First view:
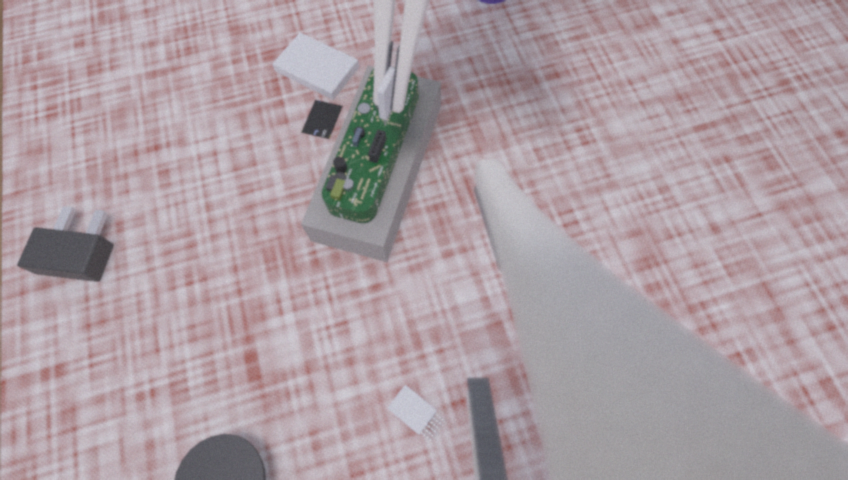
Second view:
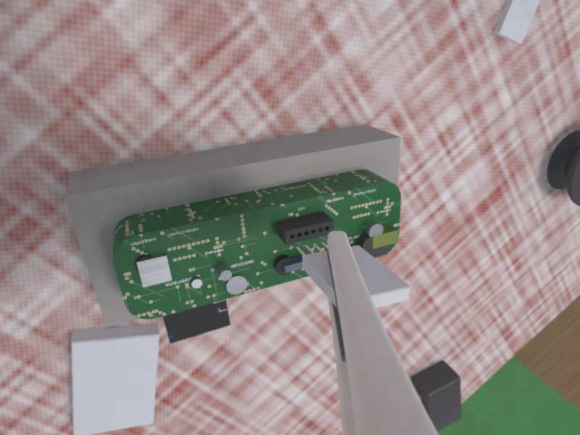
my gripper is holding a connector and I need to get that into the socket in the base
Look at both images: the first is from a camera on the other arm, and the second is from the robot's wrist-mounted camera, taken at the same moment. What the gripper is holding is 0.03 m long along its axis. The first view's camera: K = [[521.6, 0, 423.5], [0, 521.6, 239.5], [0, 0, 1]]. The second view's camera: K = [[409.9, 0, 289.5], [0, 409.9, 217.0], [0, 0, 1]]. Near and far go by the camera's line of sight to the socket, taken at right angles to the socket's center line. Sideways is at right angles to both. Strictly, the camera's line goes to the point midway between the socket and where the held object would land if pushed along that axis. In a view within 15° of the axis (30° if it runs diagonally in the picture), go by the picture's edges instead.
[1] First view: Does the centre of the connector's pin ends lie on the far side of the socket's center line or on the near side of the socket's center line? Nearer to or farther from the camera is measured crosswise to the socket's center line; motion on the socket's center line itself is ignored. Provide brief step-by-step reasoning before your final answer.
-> The first view: leading end at [389, 115], socket at [376, 142]
The second view: leading end at [318, 244], socket at [310, 232]
Let g be the gap along the axis, d the offset away from the first view's camera, and s the offset to the right in the first view
s ≈ 9.6 mm
In the first view it looks 13.2 mm out along the axis: 0.55 g + 0.83 d - 0.02 s = 13.2
In the second view it looks 4.0 mm out along the axis: 0.58 g - 0.14 d - 0.8 s = 4.0
Solving: g = 20.7 mm, d = 2.4 mm
=> far side
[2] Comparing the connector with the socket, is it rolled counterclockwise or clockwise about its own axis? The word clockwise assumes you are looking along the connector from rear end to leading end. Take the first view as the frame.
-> clockwise
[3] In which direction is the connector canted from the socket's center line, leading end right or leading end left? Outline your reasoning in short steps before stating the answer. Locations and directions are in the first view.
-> Leading end at [389, 115]
30 mm back along its center line: [386, 79]
If it were straight, that would be at [384, 79]
The difference has a component of 2.1 px right
At about 2.02 px/mm, that's 2.1 / 2.02 = 1.0 mm
Its rear end leans asin(1.0 / 30) = 2° that way, so its leading end points left
=> left
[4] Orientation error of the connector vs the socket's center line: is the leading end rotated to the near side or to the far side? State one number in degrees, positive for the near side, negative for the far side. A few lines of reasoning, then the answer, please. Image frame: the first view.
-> If it were straight, the connector would be seen about 36° from end-on
It's seen about 35° from end-on
Its rear end leans 36 - 35 = 1° to the near side, so its leading end points to the far side
=> -1
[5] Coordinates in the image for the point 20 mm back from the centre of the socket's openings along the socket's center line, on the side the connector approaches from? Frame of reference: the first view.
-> [372, 122]
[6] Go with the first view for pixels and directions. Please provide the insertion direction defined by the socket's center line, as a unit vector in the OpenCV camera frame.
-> [0.02, 0.38, 0.93]
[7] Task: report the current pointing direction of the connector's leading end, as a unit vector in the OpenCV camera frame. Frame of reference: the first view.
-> [-0.02, 0.37, 0.93]
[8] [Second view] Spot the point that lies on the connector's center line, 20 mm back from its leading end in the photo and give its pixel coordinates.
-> [354, 278]
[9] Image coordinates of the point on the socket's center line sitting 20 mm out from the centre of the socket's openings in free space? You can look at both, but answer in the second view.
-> [337, 260]
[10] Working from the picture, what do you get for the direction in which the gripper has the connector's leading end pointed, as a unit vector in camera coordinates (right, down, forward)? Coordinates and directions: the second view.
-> [-0.36, -0.34, 0.87]
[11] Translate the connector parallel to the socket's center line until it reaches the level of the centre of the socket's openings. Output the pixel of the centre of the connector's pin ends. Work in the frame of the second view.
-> [291, 215]
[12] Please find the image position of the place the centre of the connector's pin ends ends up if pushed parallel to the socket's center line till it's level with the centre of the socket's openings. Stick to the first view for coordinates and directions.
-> [392, 136]
